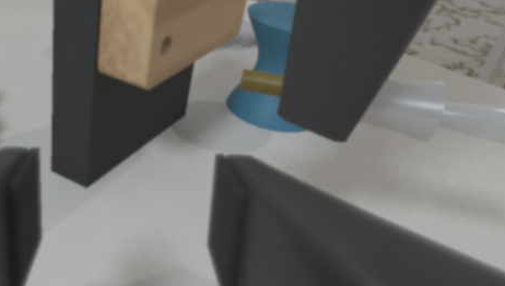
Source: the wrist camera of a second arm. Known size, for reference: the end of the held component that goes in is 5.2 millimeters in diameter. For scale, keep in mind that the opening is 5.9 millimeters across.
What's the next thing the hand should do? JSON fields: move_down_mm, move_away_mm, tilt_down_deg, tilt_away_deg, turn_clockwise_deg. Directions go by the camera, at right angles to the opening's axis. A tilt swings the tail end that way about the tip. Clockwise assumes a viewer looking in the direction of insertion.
{"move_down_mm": -1.9, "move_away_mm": 1.8, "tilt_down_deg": 8, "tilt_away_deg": -15, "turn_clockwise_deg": 0}
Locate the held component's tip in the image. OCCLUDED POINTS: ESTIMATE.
(241, 79)
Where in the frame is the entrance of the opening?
(166, 46)
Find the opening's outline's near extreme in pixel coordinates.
(161, 44)
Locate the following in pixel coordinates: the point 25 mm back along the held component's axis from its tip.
(347, 97)
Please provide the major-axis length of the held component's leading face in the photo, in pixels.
22
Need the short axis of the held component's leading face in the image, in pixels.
1
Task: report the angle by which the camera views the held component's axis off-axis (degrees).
89
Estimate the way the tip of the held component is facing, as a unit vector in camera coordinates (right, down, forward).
[-0.96, -0.21, 0.19]
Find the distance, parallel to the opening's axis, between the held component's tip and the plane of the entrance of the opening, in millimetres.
23 mm
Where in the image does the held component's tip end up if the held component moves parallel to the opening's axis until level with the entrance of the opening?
(161, 52)
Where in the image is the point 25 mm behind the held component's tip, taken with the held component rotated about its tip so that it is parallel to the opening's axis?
(343, 113)
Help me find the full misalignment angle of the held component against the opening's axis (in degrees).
17
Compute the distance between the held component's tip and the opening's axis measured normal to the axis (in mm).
3
